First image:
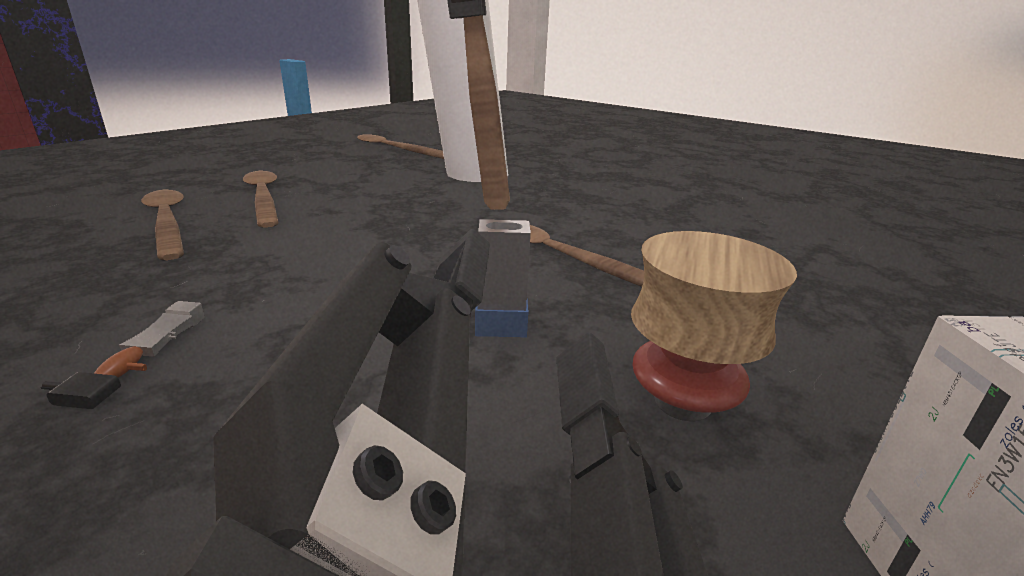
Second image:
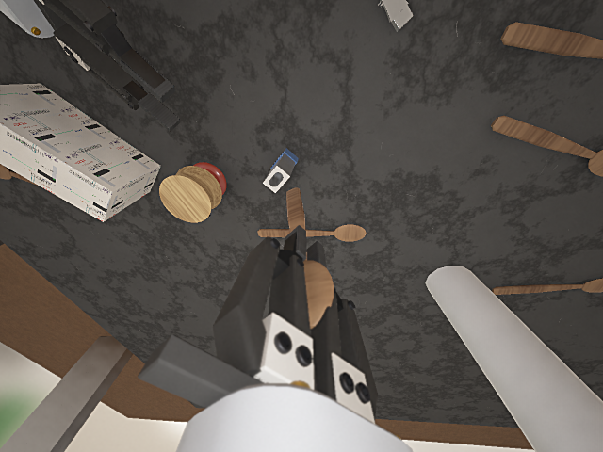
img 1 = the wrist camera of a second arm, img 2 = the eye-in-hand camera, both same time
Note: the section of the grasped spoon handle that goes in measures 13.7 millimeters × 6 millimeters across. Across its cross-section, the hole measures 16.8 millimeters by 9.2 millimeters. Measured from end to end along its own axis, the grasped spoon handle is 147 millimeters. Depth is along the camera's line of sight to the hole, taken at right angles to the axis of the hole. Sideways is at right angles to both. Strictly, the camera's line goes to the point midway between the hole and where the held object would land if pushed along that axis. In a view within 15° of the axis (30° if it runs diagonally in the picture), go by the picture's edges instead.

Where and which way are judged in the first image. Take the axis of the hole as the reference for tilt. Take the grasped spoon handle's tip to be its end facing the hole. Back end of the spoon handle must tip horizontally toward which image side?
Right
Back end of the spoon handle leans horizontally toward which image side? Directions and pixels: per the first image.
Left
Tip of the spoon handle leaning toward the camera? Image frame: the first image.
Yes
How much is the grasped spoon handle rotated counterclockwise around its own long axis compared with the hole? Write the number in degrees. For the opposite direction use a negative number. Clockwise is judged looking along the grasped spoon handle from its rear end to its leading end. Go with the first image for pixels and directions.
-27
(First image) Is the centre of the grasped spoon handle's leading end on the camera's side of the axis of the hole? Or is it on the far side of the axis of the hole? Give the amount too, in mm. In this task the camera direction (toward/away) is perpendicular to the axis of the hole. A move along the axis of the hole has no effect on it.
18.4 mm to the far side
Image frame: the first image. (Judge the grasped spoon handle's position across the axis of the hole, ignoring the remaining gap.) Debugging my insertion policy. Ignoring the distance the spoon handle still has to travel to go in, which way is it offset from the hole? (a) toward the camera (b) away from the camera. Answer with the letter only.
b
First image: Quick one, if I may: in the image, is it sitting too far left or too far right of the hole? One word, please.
left
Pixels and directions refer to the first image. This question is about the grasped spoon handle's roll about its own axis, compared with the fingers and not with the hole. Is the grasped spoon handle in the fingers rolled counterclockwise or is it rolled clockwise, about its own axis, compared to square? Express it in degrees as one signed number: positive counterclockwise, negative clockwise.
-23
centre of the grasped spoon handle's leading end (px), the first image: (498, 208)
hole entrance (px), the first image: (504, 225)
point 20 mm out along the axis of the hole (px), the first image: (505, 183)
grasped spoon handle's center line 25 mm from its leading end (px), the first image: (491, 156)
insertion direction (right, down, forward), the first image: [-0.04, 0.90, 0.44]
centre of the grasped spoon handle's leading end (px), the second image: (292, 190)
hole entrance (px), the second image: (276, 179)
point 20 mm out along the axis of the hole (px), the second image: (271, 188)
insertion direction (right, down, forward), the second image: [0.11, -0.57, 0.82]
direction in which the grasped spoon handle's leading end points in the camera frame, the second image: [-0.08, -0.53, 0.84]
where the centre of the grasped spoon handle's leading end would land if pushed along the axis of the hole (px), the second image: (293, 189)
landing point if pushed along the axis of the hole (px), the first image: (497, 212)
